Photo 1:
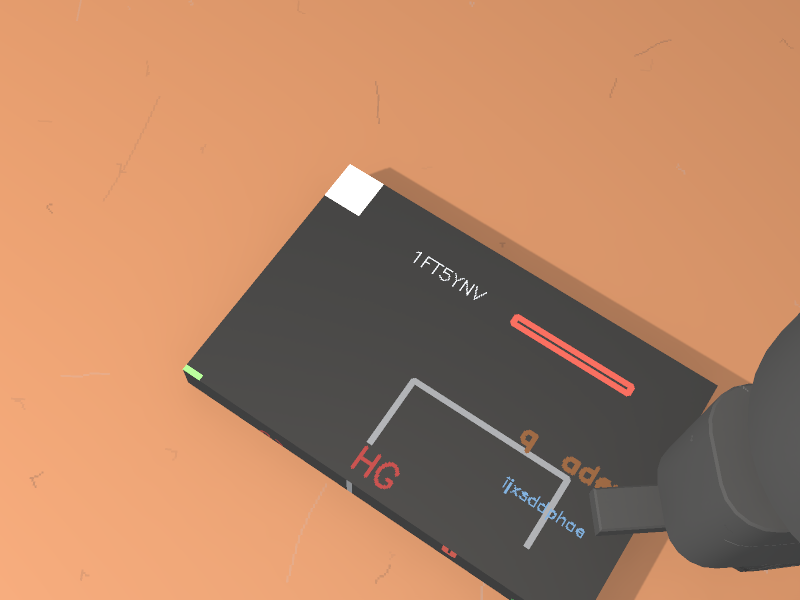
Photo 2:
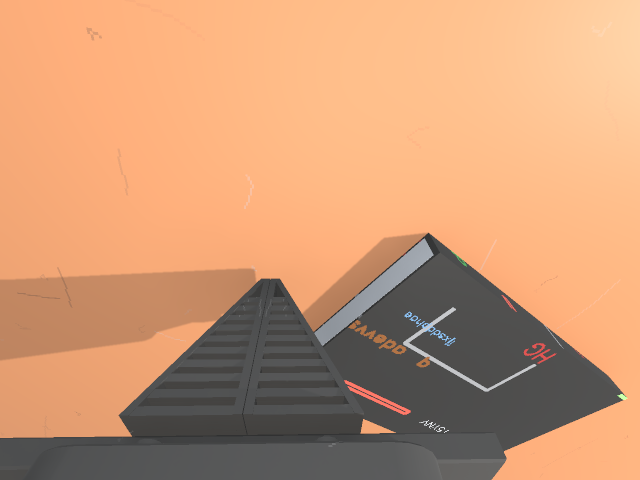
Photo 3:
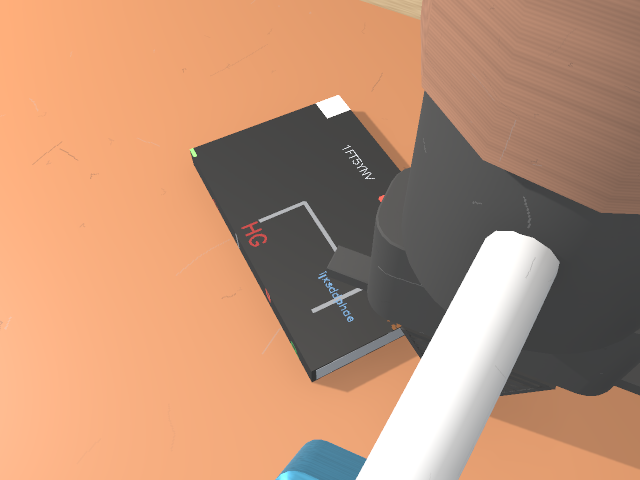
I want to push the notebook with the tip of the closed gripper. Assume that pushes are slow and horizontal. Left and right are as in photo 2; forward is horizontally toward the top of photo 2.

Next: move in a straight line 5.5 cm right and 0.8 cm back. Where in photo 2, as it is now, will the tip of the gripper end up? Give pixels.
(421, 312)

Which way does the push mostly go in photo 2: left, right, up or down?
right

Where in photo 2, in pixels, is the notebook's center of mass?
(455, 379)

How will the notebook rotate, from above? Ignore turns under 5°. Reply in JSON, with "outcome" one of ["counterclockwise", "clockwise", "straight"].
{"outcome": "clockwise"}

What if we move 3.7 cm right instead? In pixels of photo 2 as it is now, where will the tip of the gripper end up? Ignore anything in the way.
(377, 296)

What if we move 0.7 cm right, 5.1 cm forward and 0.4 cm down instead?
(282, 151)

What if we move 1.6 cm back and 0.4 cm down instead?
(276, 319)
